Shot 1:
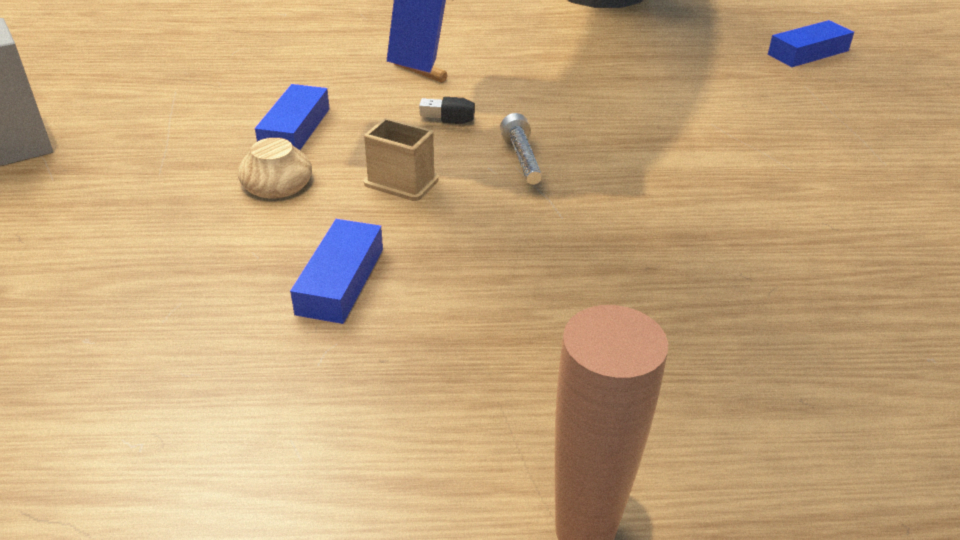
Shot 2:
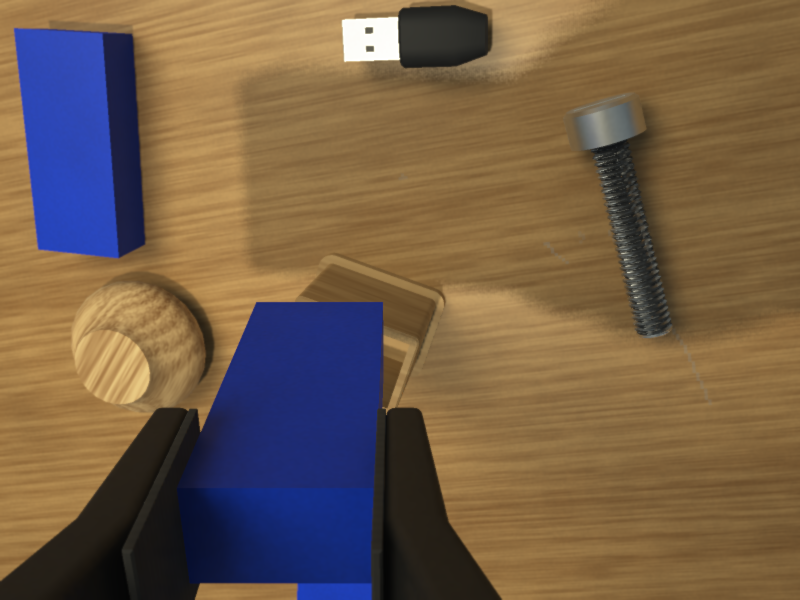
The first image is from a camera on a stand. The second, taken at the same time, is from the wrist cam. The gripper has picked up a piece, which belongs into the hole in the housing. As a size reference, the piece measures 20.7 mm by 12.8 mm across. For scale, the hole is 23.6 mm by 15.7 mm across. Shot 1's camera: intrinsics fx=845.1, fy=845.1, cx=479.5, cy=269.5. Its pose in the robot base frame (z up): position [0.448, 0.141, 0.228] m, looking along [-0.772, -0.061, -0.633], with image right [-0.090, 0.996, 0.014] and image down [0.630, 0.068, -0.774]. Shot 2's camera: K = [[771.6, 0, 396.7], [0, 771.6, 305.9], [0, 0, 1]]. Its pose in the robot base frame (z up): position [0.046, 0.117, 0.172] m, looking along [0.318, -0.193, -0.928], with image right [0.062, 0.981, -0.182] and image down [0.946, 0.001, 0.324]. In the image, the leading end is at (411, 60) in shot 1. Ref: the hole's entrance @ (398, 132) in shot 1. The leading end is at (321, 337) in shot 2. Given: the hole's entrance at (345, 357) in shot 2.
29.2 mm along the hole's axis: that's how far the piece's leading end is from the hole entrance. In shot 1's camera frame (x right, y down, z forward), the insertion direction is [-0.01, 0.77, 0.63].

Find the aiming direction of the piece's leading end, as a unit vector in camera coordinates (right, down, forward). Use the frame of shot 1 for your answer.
[-0.18, 0.69, 0.70]
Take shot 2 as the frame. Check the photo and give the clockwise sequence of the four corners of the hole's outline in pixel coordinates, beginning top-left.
(302, 305), (409, 344), (387, 408), (284, 370)
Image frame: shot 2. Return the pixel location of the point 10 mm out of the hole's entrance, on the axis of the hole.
(333, 377)
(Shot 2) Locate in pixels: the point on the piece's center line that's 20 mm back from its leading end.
(308, 398)
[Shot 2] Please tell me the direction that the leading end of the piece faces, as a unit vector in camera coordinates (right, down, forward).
[0.00, -0.40, 0.92]
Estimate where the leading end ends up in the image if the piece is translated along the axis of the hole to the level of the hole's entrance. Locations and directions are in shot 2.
(360, 285)
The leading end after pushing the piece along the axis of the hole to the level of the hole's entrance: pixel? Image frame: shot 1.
(413, 116)
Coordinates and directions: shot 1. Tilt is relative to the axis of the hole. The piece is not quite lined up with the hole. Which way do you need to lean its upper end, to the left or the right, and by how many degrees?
To the left, 9°
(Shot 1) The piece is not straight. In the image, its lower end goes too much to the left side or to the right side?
left
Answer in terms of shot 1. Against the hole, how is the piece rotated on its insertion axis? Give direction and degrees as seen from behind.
Anticlockwise 17°
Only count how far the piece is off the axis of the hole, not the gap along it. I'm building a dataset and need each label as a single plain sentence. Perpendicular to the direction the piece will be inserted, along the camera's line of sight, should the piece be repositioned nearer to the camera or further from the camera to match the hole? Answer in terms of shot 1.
It should be repositioned nearer to the camera.
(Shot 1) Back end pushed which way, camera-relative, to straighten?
Away from the camera.
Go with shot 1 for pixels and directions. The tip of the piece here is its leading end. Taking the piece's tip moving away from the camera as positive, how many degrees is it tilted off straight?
7°
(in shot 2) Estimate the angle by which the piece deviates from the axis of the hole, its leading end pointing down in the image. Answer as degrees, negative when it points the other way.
-4
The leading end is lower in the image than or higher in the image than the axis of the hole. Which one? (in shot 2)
higher
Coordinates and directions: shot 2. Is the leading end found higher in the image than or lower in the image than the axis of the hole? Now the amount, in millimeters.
16.2 mm higher
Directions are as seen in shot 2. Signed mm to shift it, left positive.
3.6 mm
